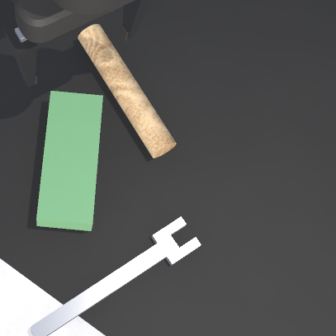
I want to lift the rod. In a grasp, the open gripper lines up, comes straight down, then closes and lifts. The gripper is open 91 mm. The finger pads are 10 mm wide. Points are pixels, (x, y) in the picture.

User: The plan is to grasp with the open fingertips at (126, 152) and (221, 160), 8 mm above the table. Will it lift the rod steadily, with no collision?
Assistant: No.
